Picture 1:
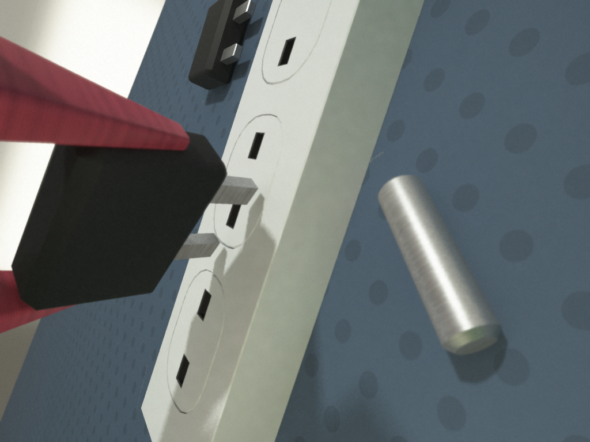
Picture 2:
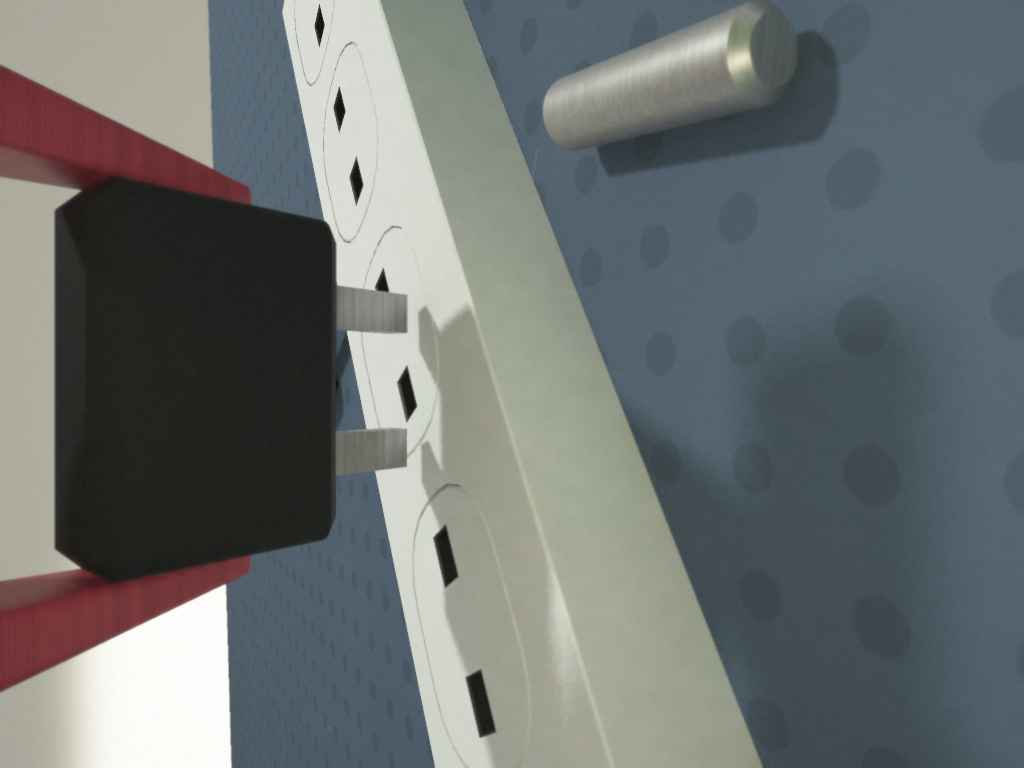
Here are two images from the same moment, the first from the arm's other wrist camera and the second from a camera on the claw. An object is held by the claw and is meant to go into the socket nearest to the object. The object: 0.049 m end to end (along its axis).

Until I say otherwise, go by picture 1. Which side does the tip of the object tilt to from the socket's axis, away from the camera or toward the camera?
Away

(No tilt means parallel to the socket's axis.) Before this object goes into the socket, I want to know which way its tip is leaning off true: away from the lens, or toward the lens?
Away from the lens

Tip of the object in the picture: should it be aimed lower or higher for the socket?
lower

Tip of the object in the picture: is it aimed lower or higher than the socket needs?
higher

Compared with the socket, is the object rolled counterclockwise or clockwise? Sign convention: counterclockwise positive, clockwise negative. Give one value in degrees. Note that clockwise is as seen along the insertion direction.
-32

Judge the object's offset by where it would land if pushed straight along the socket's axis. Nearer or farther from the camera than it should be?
nearer
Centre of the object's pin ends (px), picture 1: (231, 219)
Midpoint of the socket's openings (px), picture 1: (244, 180)
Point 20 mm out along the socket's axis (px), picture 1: (182, 158)
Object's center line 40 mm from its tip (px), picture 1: (88, 219)
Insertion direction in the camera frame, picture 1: [0.80, 0.24, 0.55]
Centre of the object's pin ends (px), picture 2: (401, 380)
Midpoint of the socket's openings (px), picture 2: (394, 342)
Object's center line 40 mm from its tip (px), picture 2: (153, 379)
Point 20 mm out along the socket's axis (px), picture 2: (282, 341)
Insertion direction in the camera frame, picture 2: [0.87, -0.02, 0.50]
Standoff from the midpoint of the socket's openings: 3.3 mm
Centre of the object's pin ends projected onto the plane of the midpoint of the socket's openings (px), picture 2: (419, 380)
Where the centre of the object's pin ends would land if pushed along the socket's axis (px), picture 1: (241, 222)
